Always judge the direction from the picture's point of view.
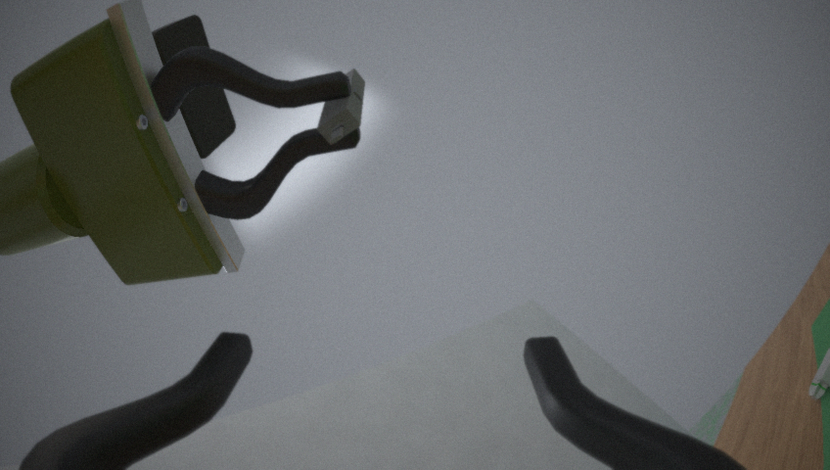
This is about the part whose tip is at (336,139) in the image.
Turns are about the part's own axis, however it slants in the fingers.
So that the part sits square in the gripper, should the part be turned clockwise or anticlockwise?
Clockwise
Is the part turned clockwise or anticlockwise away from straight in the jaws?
Anticlockwise
